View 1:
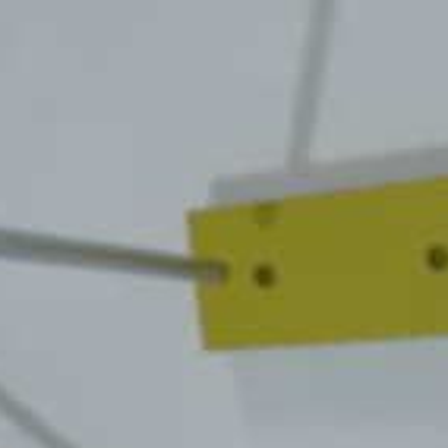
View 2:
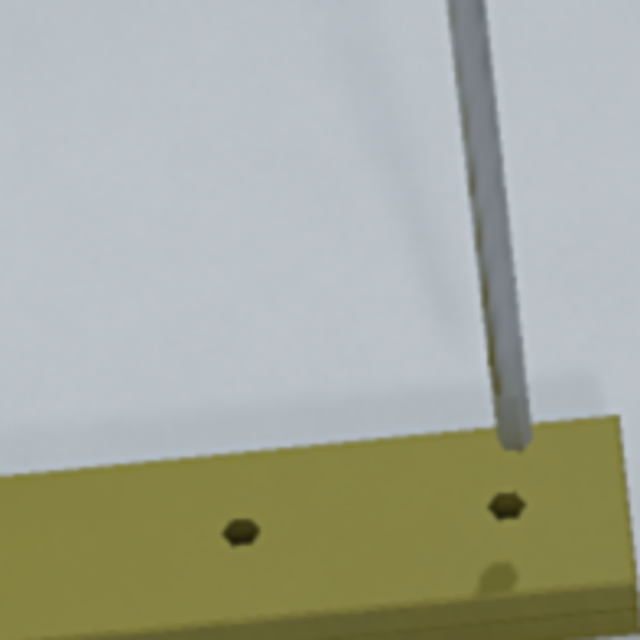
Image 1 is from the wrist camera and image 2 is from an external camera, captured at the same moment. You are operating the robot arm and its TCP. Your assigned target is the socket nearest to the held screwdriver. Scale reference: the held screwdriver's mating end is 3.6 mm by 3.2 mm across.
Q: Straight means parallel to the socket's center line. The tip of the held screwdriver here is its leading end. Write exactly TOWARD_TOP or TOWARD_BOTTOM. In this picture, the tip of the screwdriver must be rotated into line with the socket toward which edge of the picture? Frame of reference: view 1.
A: TOWARD_TOP
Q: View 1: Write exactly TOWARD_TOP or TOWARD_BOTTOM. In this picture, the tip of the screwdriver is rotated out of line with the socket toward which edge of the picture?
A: TOWARD_BOTTOM
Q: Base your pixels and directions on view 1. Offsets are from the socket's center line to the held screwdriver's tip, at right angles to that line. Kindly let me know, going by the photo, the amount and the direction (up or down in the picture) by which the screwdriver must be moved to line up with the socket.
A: Down, 1.6 mm
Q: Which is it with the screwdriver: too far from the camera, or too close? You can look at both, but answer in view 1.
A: Too far from the camera, 1.4 mm.
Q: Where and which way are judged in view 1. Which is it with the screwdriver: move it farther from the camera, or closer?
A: Move it closer to the camera, 1.4 mm.
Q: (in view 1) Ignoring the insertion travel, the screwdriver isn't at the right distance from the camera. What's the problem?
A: It's too far from the camera.
